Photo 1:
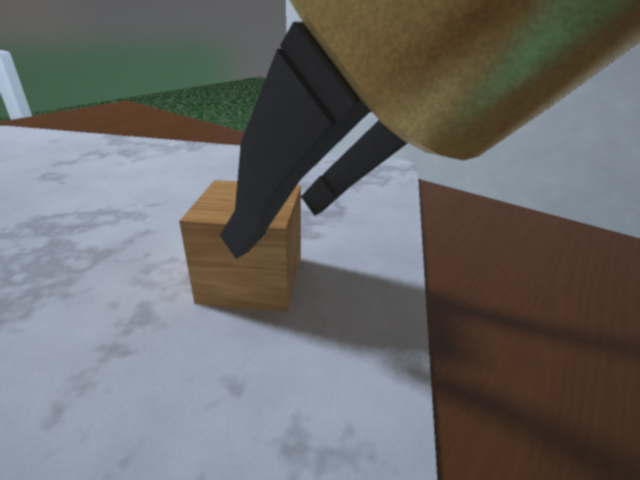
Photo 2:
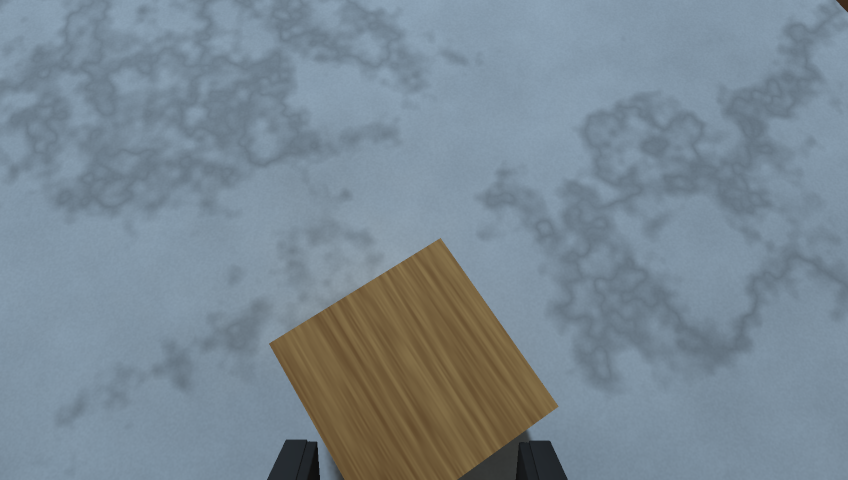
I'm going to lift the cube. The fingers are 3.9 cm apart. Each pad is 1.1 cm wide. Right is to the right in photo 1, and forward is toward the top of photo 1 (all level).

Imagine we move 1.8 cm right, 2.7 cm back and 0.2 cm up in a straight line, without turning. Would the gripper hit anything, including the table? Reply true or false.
false
